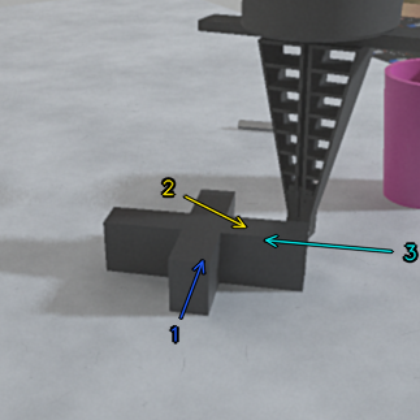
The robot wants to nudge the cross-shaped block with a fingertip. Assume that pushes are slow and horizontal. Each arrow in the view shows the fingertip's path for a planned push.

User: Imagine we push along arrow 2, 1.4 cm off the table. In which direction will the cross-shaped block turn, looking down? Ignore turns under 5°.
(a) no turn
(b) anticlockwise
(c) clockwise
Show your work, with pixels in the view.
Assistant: The push goes from [185, 196] to [244, 226].
In the view, it goes mostly right.
The center of mass is at [204, 247].
The push's line passes above the center of mass.
Pushing right, above the center of mass, turns it clockwise.
Answer: c
